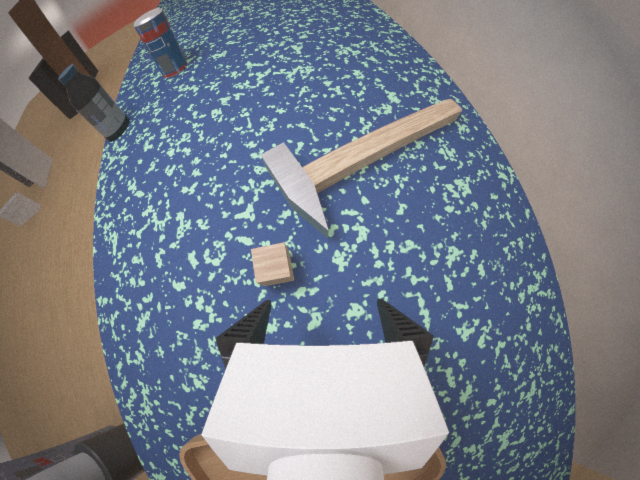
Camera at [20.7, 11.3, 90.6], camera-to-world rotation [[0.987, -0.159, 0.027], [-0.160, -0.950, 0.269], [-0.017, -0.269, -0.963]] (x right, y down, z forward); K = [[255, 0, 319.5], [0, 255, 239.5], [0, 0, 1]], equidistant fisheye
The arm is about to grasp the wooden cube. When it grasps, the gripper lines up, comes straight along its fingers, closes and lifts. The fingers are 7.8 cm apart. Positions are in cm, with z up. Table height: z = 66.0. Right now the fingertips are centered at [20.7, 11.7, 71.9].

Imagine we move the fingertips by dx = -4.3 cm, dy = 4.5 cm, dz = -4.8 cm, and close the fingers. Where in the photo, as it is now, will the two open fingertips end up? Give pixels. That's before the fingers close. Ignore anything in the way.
[233, 264] and [312, 264]

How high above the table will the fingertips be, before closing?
1.1 cm

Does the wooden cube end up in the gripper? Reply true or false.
true

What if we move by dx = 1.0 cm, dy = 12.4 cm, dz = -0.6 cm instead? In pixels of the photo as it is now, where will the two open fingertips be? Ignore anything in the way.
[270, 161] and [356, 159]

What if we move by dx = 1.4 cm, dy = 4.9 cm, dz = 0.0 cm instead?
[281, 236] and [382, 235]

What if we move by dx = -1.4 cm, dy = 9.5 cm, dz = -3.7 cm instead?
[254, 207] and [334, 205]

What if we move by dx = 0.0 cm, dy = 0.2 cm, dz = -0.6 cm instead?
[272, 300] and [374, 299]
